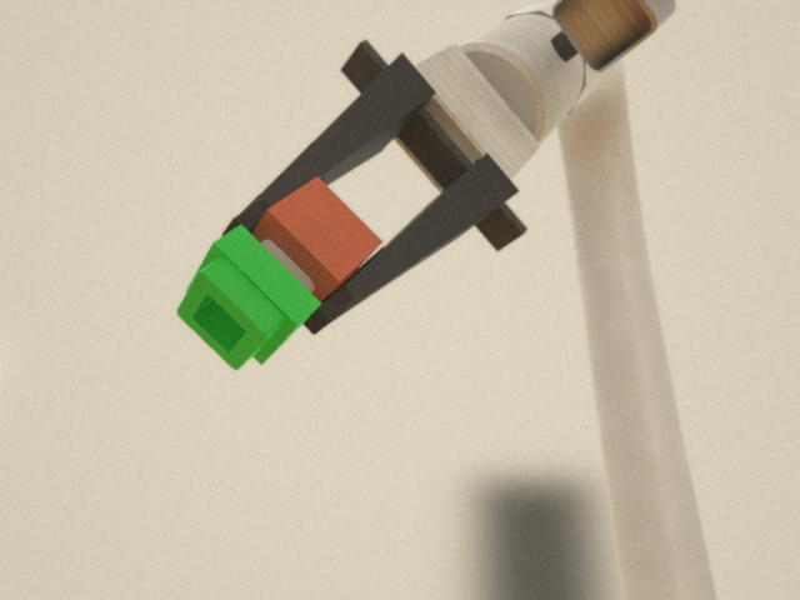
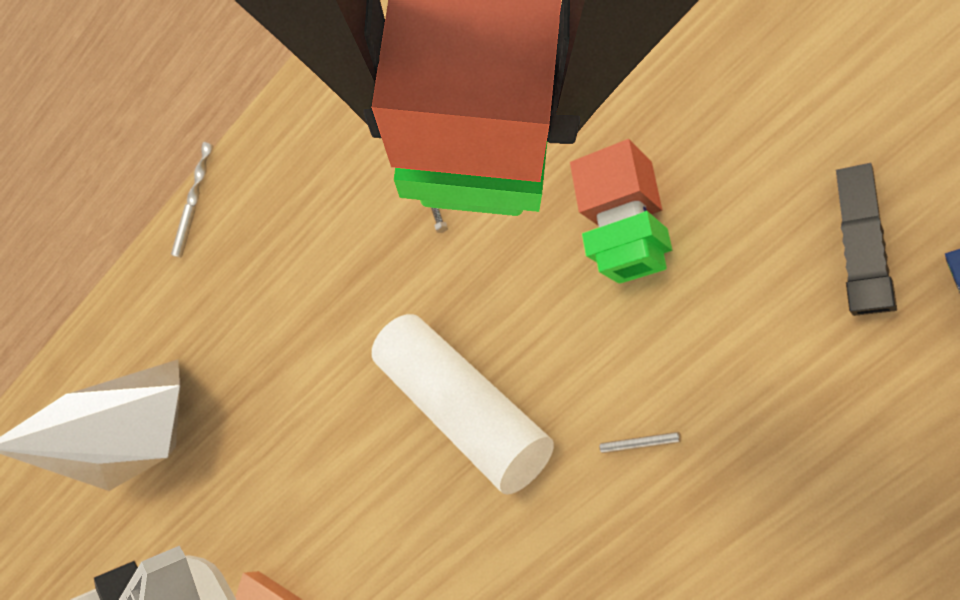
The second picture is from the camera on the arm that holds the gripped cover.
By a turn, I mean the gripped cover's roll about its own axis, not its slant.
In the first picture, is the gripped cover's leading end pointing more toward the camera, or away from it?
toward

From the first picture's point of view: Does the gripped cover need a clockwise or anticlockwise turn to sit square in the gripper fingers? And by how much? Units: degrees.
4° clockwise

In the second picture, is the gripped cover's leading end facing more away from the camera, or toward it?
away

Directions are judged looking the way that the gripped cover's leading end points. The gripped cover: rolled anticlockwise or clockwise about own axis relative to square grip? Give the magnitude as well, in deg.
4° clockwise
